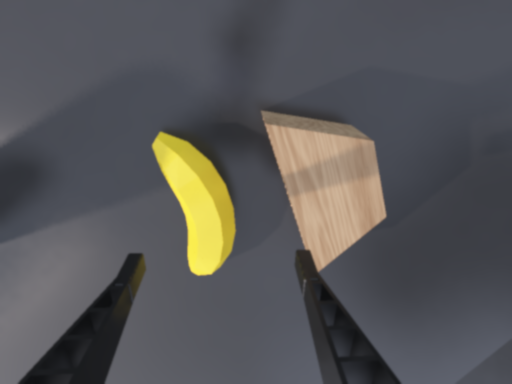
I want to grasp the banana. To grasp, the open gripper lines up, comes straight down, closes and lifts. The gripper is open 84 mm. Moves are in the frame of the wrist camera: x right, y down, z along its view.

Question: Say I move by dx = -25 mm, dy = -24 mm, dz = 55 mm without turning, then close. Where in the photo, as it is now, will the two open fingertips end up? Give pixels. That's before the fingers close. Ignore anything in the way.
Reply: (138, 211) and (252, 209)

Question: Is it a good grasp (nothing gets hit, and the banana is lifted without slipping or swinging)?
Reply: Yes.
